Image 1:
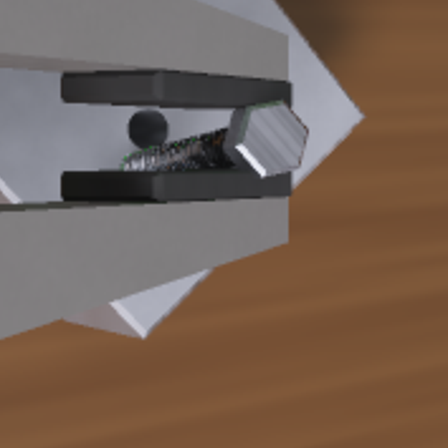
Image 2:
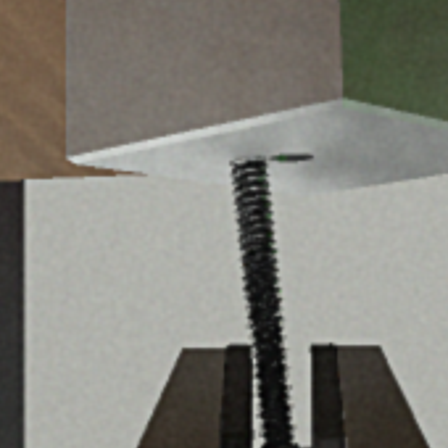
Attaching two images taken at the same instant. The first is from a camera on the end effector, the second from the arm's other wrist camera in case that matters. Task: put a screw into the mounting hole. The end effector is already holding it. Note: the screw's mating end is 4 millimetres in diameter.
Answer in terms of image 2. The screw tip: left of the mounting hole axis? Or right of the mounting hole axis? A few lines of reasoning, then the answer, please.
Tip at [248, 159], mounting hole at [291, 157]
Gap along the axis ≈ 0.3 mm
Pushed straight in, it lands at [248, 156]
Its miss has a component of 43.6 px left
Scale that way ≈ 10.08 px/mm
Offset = 43.6 / 10.08 = 4.3 mm
Answer: left
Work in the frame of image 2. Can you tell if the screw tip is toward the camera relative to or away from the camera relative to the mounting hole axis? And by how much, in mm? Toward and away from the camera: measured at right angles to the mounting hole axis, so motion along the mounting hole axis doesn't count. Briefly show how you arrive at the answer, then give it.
Image 2: tip at [248, 159], mounting hole at [291, 157]
Image 1: tip at [137, 169], mounting hole at [148, 129]
Let g be the gap along the axis, d the offset away from image 2's camera, and s the offset to the right in image 2
s ≈ -4.3 mm
In image 2 it looks 0.0 mm out along the axis: 0.98 g + 0.18 d = 0.0
In image 1 it looks -1.5 mm out along the axis: 0.37 g + 0.92 d + 0.1 s = -1.5
Solving: g = 0.2 mm, d = -1.3 mm
Answer: toward, 1.3 mm
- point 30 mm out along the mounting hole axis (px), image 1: [282, 117]
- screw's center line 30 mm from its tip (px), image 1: [268, 139]
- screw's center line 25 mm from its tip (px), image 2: [275, 415]
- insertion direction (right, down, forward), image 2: [-0.03, -0.98, 0.18]
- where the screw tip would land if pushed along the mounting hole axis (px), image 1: [136, 170]
